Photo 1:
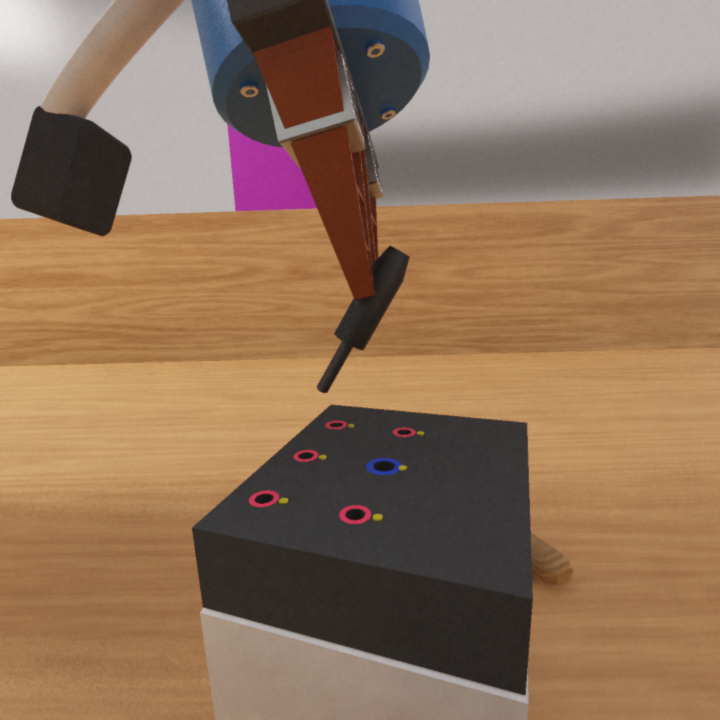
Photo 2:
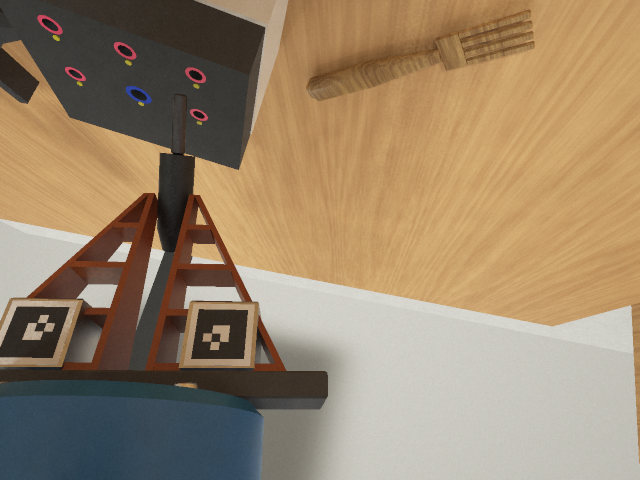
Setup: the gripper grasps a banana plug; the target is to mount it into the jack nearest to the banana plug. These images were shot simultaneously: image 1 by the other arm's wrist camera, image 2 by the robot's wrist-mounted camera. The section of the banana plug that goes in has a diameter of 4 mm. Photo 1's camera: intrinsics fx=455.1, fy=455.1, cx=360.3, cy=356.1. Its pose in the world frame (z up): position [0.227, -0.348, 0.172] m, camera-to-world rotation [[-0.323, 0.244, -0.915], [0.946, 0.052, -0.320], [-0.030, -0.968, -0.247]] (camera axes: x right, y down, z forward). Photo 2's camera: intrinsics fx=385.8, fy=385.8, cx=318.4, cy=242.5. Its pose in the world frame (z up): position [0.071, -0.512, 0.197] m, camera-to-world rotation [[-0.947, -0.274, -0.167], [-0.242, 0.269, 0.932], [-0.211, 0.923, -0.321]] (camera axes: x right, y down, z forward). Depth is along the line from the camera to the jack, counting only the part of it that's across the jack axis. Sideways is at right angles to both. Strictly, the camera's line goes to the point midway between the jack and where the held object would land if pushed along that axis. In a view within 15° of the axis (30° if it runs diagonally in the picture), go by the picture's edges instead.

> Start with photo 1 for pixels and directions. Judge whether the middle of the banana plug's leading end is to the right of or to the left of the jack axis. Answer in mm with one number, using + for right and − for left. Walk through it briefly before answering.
Tip at (321, 390), jack at (336, 424)
Gap along the axis ≈ 11.3 mm
Pushed straight in, it lands at (323, 424)
Its miss has a component of 13.0 px left
Scale that way ≈ 3.16 px/mm
Offset = 13.0 / 3.16 = 4.1 mm
Final answer: -4.1
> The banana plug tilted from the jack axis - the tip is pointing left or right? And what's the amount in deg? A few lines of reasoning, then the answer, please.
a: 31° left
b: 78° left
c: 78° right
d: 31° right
Tip at (321, 390)
30 mm back along its center line: (368, 307)
If it were straight, that would be at (315, 294)
The difference has a component of 51.7 px right
At about 3.36 px/mm, that's 51.7 / 3.36 = 15.4 mm
Its rear end leans asin(15.4 / 30) = 31° that way, so its tip points left
Final answer: a
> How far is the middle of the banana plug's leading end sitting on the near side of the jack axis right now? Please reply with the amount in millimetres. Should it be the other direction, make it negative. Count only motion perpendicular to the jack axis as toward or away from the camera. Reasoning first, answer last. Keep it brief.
Photo 1: tip at (321, 390), jack at (336, 424)
Photo 2: tip at (180, 94), jack at (195, 75)
Let g be the gap along the axis, d the offset away from photo 1's camera, and s the offset to the right in photo 1
s ≈ -4.1 mm
In photo 1 it looks 10.8 mm out along the axis: 0.92 g + 0.39 d + 0.01 s = 10.8
In photo 2 it looks -1.9 mm across the axis (right is positive): 0.77 d + 0.64 s = -1.9
Solving: g = 11.4 mm, d = 0.9 mm
Final answer: -0.9
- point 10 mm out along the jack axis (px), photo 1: (334, 395)
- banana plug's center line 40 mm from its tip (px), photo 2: (174, 223)
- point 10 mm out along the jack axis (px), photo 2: (185, 100)
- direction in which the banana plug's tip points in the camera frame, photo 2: [0.12, -0.97, -0.20]
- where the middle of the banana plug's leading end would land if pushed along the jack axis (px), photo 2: (192, 65)
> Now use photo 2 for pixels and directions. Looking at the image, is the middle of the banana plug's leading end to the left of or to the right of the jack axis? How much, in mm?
left, 2.0 mm
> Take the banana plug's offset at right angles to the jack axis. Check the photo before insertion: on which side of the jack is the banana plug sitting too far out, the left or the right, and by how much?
The left, 2.0 mm
